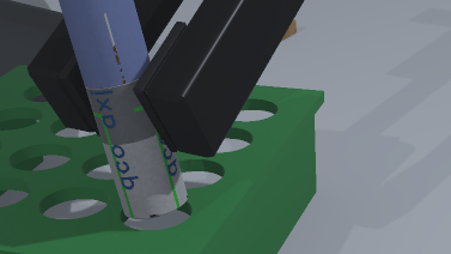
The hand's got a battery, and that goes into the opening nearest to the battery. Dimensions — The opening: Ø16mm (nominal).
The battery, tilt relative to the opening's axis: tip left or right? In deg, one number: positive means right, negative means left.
+9
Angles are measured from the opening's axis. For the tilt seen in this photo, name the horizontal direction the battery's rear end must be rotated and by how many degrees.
Right, 9°
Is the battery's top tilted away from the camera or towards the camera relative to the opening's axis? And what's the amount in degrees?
6 degrees away
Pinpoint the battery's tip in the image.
(156, 205)
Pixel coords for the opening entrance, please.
(156, 212)
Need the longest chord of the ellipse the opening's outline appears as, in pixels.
73
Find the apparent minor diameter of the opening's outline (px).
33
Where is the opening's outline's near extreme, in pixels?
(158, 229)
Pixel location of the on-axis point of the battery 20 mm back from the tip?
(131, 120)
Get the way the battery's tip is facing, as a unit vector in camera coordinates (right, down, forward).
[0.20, 0.89, 0.41]
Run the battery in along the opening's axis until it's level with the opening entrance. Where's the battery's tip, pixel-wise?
(157, 215)
